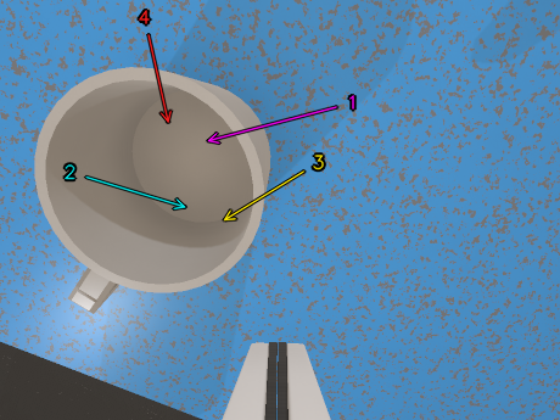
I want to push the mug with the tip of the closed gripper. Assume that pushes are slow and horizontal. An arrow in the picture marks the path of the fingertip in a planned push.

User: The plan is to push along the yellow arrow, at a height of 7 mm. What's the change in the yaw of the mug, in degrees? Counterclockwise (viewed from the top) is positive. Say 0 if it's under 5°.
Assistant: -29
